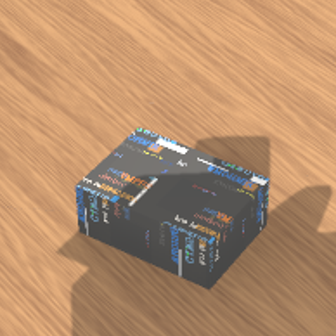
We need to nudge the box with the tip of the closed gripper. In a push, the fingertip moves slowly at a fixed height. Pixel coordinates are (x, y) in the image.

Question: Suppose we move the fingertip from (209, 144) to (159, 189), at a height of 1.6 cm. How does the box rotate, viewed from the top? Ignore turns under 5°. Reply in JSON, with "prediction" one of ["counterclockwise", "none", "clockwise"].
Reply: {"prediction": "counterclockwise"}
